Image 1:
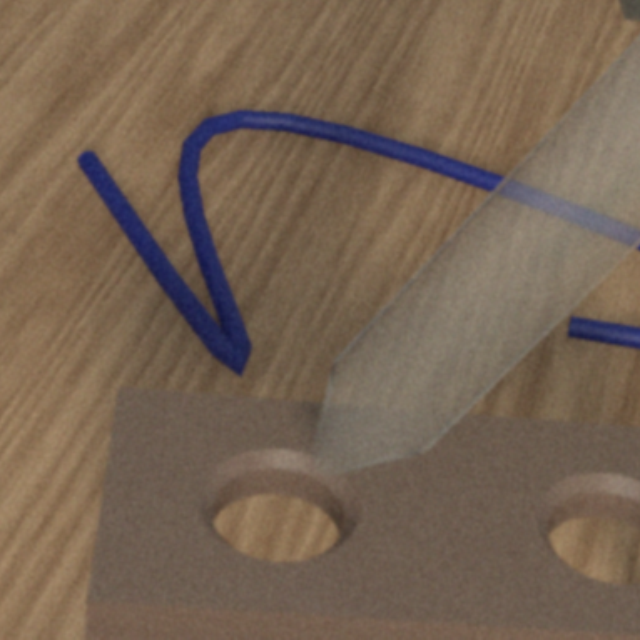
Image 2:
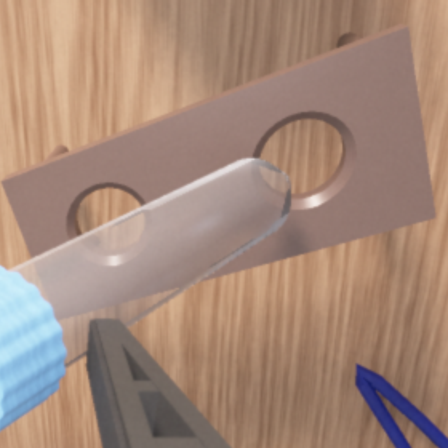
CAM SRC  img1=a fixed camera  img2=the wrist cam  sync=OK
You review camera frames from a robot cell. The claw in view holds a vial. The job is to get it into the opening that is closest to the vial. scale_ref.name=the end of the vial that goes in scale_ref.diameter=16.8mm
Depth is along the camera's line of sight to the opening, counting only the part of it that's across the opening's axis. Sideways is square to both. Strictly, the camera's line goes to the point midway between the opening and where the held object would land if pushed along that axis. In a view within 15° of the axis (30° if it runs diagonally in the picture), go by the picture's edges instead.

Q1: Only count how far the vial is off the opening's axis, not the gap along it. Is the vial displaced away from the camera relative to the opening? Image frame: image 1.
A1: Yes
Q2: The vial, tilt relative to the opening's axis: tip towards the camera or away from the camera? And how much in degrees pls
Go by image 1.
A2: 7° away
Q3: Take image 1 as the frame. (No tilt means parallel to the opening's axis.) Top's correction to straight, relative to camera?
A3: 7° away from the camera.
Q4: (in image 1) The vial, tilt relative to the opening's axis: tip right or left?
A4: Left
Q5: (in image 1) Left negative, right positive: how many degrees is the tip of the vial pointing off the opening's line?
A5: -26°
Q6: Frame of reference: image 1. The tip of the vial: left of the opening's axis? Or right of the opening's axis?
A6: Right
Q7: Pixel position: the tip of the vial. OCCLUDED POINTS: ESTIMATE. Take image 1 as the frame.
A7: (324, 462)
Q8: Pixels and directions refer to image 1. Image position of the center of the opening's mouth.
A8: (280, 503)
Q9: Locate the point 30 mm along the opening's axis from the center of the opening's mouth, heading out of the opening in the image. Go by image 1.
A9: (303, 329)
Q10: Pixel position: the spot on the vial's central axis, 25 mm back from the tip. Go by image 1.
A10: (427, 357)
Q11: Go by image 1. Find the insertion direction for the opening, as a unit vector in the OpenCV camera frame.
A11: [-0.15, 0.84, 0.52]
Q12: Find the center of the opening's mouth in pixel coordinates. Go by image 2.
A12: (302, 162)
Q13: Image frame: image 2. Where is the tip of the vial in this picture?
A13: (281, 182)
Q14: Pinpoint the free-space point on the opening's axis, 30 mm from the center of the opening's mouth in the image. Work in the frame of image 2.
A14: (318, 200)
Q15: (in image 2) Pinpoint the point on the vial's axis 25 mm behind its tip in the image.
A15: (228, 212)
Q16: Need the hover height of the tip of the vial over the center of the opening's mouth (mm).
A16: 7.1
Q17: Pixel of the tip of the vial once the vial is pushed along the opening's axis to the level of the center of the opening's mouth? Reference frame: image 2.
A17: (279, 174)
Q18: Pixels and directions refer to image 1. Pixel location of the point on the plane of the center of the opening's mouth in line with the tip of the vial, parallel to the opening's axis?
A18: (318, 501)
